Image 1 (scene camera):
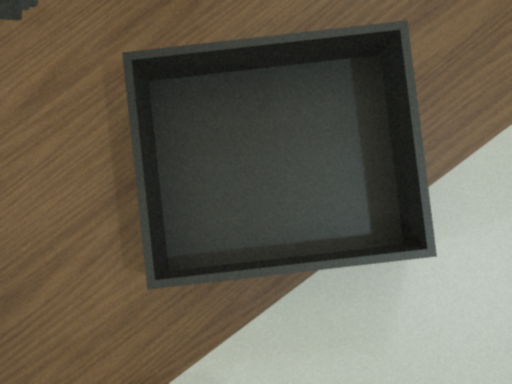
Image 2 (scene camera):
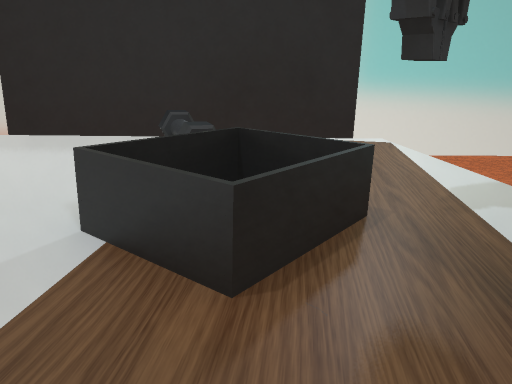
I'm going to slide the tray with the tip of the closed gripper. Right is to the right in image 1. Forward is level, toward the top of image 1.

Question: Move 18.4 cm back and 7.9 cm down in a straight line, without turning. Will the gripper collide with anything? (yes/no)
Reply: yes
